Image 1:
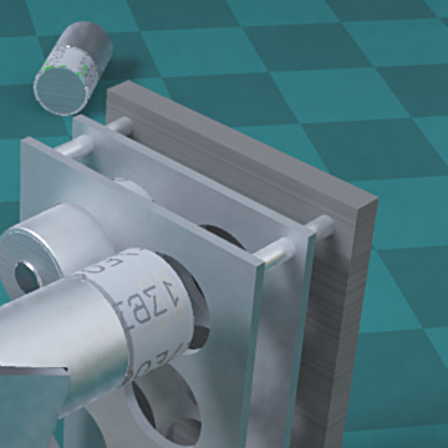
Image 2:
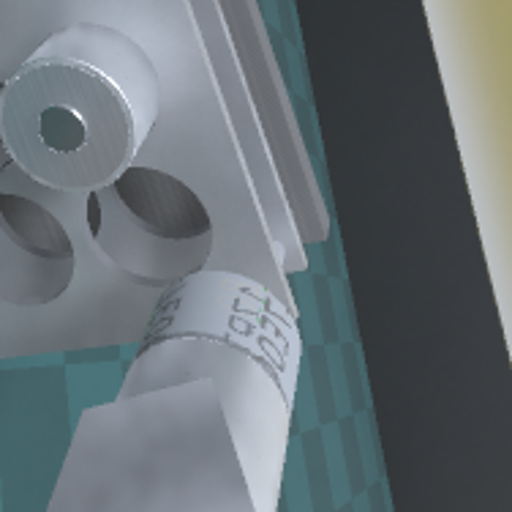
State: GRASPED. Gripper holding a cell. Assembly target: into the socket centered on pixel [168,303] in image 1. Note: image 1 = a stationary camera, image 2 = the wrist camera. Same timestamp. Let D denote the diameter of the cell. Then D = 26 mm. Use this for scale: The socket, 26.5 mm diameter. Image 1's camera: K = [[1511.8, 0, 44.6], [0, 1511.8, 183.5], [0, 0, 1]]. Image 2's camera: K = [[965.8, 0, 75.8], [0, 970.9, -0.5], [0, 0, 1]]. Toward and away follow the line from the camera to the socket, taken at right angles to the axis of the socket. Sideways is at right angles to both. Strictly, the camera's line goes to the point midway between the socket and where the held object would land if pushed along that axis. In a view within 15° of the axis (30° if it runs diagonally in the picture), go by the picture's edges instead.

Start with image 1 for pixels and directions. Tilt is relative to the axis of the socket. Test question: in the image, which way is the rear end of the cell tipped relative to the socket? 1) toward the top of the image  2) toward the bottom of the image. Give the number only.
1

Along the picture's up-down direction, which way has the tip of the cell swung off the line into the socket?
Downward

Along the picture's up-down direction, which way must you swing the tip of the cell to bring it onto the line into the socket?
Upward

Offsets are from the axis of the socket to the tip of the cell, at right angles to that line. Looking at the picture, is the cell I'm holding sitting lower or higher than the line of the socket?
higher

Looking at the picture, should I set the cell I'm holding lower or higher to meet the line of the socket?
lower

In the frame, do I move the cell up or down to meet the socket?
down

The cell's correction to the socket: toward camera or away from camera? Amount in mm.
Away from camera, 20.3 mm.

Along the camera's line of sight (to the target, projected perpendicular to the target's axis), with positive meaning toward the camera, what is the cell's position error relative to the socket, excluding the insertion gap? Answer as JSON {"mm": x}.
{"mm": 20.3}
